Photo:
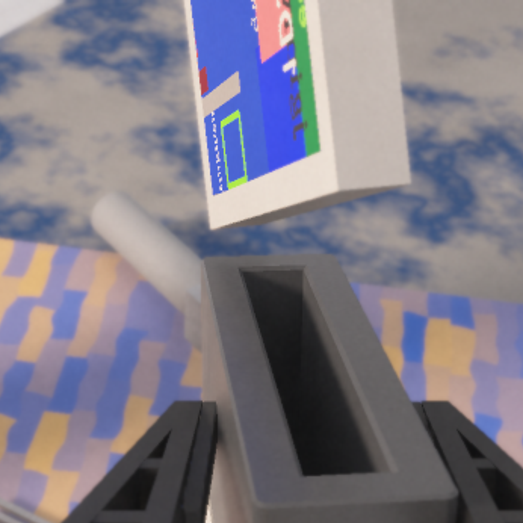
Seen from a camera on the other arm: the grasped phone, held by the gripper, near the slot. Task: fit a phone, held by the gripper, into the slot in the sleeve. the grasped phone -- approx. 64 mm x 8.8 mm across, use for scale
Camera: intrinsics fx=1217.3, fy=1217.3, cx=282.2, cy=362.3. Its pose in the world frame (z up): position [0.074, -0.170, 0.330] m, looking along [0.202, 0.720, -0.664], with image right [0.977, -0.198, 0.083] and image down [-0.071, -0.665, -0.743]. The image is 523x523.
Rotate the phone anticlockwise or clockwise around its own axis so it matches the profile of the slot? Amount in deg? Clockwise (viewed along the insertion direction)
Clockwise, 10°
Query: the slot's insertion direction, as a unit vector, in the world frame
[0.00, -0.31, -0.95]
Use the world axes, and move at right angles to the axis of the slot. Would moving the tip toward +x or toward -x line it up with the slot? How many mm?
-x, 1 mm
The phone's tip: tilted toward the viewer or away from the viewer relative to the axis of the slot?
Toward
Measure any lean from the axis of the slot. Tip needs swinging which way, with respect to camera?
Away from the camera.
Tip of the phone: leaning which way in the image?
Right
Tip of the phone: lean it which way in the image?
Left
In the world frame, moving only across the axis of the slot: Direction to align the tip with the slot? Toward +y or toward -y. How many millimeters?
-y, 14 mm
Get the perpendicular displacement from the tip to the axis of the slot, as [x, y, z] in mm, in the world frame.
[-1.5, -13.5, 4.3]
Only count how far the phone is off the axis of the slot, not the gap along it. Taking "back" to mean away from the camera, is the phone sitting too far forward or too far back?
too far back
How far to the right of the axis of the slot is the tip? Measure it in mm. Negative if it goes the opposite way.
-2
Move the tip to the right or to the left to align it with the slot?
Right
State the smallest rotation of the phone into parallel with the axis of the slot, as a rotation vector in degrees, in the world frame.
[21, 3, -1]
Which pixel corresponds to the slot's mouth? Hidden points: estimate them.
(303, 350)
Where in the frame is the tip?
(293, 211)
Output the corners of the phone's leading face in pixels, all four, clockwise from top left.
(210, 230), (338, 191), (411, 184), (262, 224)
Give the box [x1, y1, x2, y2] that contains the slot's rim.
[241, 266, 392, 473]
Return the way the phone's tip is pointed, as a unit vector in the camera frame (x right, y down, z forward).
[0.11, 0.99, 0.07]
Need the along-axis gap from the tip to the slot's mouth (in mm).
15 mm
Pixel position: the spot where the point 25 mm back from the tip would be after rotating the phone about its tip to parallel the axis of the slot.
(297, 24)
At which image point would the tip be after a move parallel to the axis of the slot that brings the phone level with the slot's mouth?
(290, 310)
